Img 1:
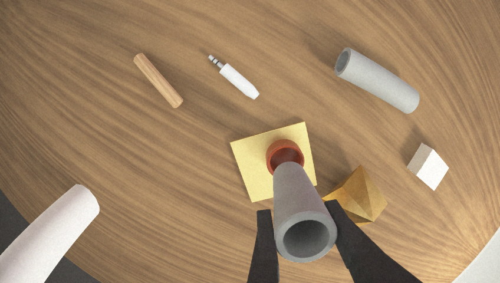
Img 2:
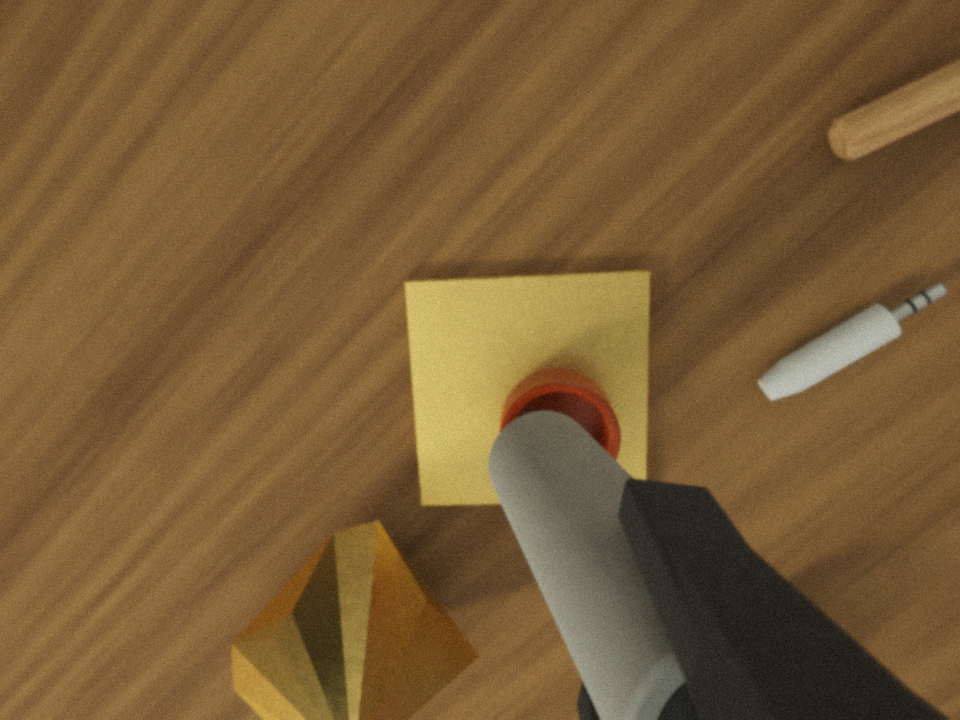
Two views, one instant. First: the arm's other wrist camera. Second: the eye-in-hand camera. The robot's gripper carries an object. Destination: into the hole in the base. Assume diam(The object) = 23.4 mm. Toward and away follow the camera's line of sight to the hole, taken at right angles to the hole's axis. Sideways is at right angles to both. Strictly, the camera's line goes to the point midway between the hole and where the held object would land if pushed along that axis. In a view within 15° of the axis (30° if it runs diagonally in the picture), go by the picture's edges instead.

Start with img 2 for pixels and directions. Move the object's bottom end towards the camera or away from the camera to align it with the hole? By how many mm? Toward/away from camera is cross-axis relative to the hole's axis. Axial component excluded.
Away, 1.0 mm
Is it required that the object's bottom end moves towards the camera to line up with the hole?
No
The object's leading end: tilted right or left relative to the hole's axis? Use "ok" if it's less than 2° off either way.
Left
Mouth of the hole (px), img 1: (285, 162)
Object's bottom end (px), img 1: (289, 177)
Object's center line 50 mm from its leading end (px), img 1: (298, 209)
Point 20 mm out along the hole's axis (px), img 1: (290, 175)
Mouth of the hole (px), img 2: (559, 440)
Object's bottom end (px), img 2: (540, 462)
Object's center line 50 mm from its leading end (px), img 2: (631, 590)
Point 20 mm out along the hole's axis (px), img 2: (565, 475)
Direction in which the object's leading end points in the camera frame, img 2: [-0.17, -0.21, 0.96]
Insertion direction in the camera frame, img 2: [0.06, -0.24, 0.97]
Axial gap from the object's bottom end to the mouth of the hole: 13.8 mm
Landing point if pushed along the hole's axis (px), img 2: (538, 439)
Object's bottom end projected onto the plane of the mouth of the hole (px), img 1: (286, 168)
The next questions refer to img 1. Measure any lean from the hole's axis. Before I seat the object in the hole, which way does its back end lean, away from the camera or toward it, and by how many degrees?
Toward the camera, by 13 degrees.
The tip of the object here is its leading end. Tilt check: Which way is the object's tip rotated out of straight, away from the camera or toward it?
The tip is rotated 13° away from the camera.
